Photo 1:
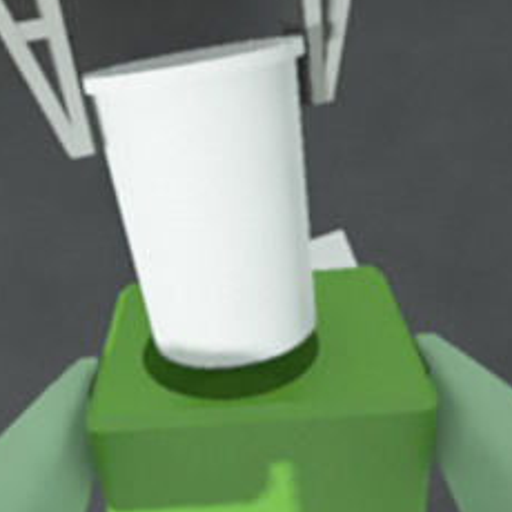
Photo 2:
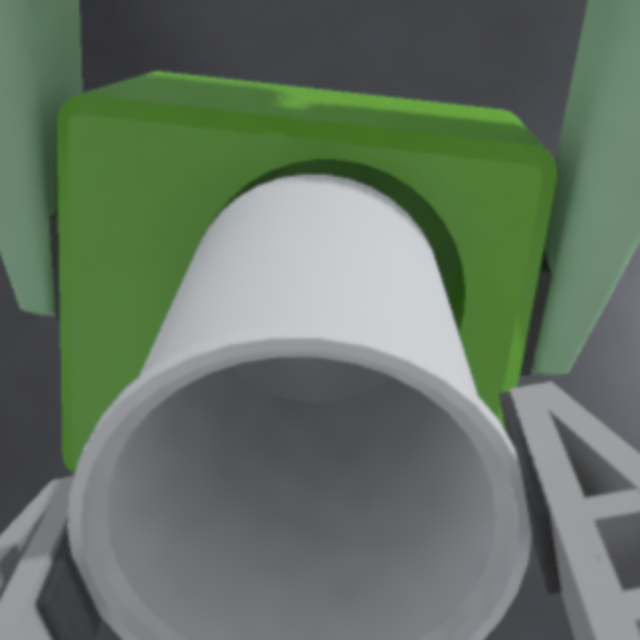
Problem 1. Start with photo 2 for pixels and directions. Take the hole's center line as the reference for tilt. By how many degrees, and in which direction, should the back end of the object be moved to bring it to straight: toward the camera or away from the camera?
5°, toward the camera

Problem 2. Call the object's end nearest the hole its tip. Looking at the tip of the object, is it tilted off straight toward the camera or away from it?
Toward

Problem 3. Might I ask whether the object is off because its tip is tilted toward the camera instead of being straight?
Yes

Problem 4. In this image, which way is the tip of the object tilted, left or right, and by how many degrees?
Left, 5 degrees

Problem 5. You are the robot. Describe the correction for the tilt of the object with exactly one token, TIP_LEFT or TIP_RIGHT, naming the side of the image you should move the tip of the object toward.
TIP_RIGHT

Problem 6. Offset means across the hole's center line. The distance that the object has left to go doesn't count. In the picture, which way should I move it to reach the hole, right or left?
right

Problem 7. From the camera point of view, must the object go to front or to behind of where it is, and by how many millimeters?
To behind, 1 mm

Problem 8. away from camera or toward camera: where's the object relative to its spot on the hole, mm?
toward camera, 1 mm

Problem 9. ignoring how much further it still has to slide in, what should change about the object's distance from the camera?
make it farther
